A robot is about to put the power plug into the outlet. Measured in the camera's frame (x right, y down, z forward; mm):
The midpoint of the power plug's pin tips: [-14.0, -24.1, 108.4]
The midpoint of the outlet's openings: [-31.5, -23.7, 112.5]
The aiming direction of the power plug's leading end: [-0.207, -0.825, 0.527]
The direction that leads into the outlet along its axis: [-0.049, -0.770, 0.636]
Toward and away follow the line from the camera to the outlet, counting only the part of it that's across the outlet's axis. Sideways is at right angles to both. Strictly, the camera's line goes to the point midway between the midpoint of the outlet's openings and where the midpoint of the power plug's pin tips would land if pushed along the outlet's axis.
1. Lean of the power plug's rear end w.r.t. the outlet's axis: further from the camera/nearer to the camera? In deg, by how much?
further, 4°

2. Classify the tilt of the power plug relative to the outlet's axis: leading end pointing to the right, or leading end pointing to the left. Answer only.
left

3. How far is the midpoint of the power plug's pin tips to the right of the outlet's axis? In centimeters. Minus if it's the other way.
1.6

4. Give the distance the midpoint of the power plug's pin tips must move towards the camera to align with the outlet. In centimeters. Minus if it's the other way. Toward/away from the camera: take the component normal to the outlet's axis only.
-0.8
